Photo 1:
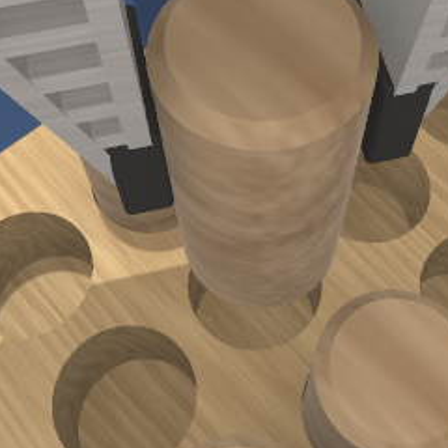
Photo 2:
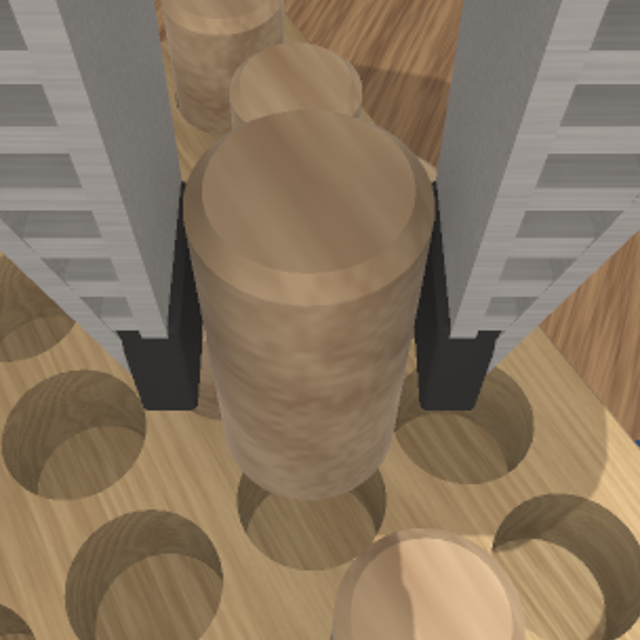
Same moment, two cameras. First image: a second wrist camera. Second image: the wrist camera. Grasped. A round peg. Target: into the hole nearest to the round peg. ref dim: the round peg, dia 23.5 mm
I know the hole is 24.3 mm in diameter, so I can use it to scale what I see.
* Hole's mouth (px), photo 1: (255, 283)
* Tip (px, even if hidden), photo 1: (259, 237)
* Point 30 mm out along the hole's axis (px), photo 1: (255, 213)
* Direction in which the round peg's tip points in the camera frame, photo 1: [0.00, 0.52, 0.86]
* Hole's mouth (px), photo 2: (311, 496)
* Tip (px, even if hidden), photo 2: (308, 425)
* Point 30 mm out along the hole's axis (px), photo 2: (312, 415)
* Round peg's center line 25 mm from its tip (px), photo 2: (308, 332)
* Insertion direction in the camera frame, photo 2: [0.00, 0.52, 0.86]
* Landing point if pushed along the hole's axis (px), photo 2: (308, 489)
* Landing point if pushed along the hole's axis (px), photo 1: (259, 289)
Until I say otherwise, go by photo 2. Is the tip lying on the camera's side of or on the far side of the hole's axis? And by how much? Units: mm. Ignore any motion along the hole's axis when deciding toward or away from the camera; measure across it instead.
1 mm to the far side
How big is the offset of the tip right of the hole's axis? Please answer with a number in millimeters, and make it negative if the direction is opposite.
0
